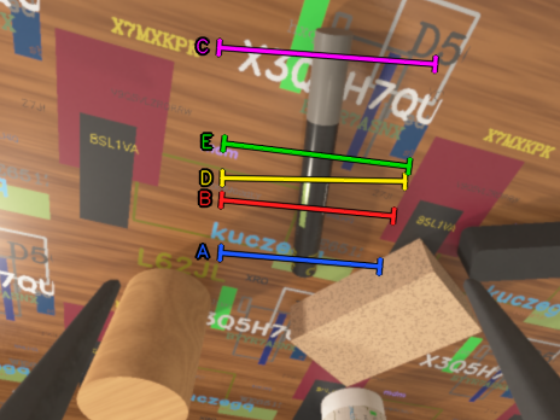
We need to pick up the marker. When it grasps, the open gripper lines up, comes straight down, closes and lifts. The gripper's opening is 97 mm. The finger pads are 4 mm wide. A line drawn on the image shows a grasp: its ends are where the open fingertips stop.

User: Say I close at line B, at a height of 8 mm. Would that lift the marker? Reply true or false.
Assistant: true
